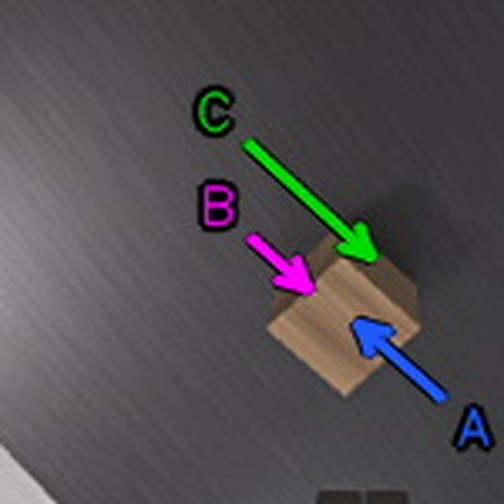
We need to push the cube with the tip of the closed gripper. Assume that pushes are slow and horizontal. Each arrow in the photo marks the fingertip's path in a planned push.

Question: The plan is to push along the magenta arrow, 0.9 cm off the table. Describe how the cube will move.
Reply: It slides, and turns counterclockwise by about 10° (seen from above).
